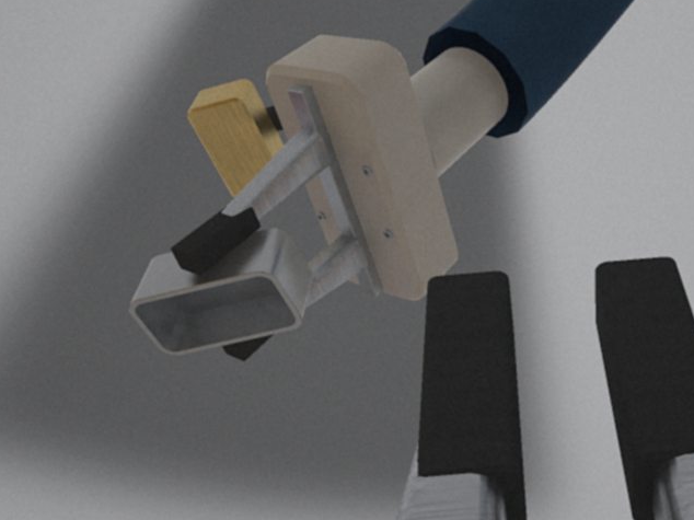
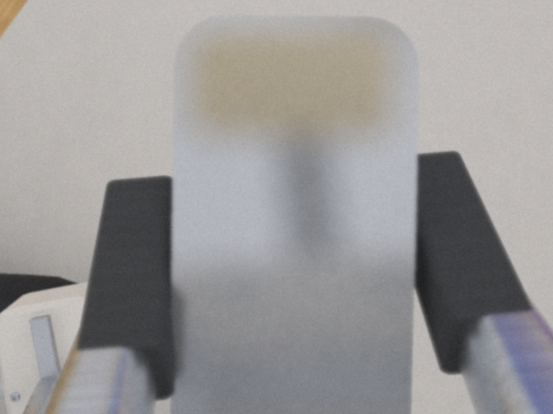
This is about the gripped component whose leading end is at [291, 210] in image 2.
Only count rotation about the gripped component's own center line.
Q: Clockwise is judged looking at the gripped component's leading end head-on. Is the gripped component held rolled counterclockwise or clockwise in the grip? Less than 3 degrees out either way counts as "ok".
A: Counterclockwise
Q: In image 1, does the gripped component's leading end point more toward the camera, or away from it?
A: Toward
